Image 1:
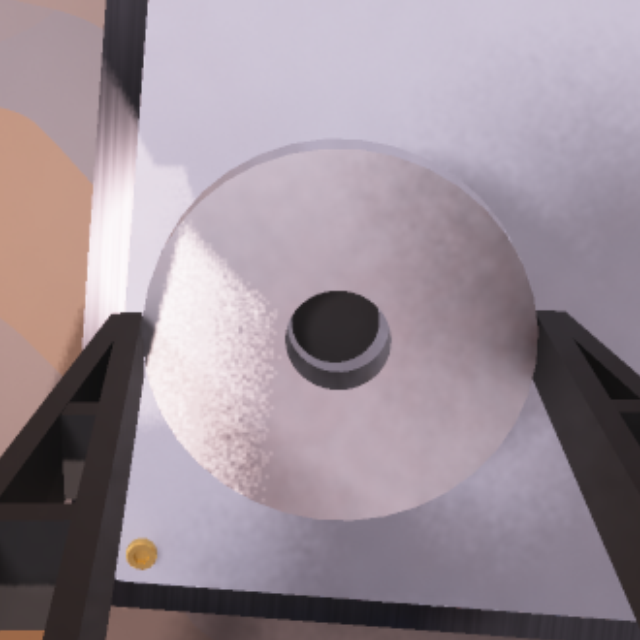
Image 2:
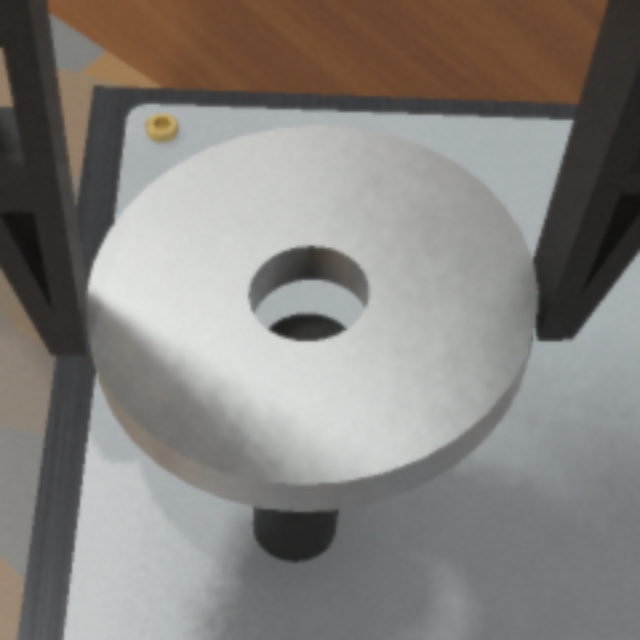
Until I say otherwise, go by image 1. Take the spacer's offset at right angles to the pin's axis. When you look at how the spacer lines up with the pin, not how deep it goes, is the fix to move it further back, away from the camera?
Yes
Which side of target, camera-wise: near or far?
Near.
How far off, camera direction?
0.9 mm too close to the camera.
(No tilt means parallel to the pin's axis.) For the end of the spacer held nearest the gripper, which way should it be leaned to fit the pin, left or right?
right
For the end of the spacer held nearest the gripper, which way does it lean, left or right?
left
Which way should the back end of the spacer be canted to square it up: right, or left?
It should be canted right.
